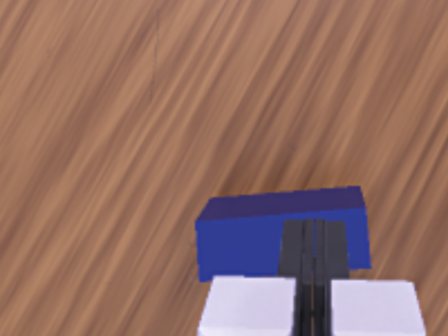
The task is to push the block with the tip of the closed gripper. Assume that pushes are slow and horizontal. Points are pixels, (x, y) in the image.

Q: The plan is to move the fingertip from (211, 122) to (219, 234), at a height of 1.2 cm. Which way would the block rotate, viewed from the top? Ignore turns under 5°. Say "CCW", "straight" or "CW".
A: CCW
